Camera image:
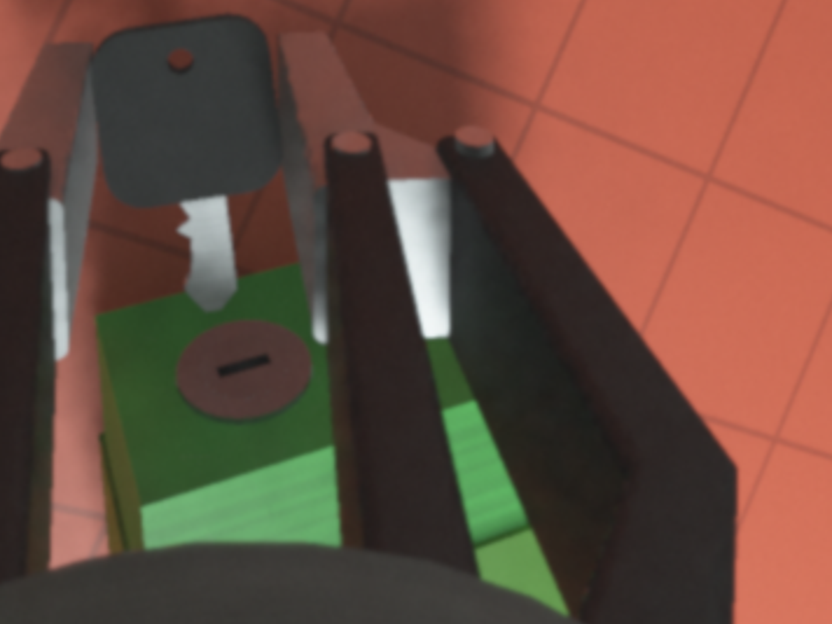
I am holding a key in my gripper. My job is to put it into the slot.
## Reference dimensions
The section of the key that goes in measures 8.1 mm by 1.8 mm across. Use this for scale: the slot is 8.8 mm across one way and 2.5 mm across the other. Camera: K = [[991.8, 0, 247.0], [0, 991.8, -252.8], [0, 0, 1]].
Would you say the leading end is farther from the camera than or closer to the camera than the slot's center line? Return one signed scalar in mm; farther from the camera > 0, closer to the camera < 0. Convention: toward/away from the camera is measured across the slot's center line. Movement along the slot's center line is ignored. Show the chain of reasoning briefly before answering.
Leading end at (213,306), slot at (243,365)
Gap along the axis ≈ 12.2 mm
Pushed straight in, it lands at (218,378)
Its miss has a component of 10.3 px closer to the camera
Scale that way ≈ 4.5 px/mm
Offset = 10.3 / 4.5 = 2.3 mm
=> -2.3
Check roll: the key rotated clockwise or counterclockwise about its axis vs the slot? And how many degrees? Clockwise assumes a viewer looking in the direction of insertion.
13 deg clockwise
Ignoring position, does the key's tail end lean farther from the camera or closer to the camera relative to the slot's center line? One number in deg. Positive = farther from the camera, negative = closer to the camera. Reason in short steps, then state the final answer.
Leading end at (213,306)
30 mm back along its center line: (189,123)
If it were straight, that would be at (199,124)
The difference has a component of 2.3 px farther from the camera
At about 3.04 px/mm, that's 2.3 / 3.04 = 0.8 mm
Its tail end leans asin(0.8 / 30) = 2° that way, so its leading end points closer to the camera
=> 2
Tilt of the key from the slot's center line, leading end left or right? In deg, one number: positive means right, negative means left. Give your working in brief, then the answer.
Leading end at (213,306)
30 mm back along its center line: (189,123)
If it were straight, that would be at (199,124)
The difference has a component of 10.6 px left
At about 6.48 px/mm, that's 10.6 / 6.48 = 1.6 mm
Its tail end leans asin(1.6 / 30) = 3° that way, so its leading end points right
=> 3
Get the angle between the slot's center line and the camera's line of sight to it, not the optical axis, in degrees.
53
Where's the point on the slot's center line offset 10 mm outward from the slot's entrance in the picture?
(239,307)
